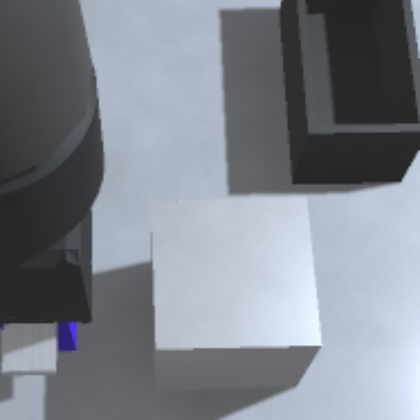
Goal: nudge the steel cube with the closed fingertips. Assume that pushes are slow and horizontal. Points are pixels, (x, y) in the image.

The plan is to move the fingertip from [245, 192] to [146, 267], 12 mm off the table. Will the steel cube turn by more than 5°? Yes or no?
Yes

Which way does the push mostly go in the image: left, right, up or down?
left
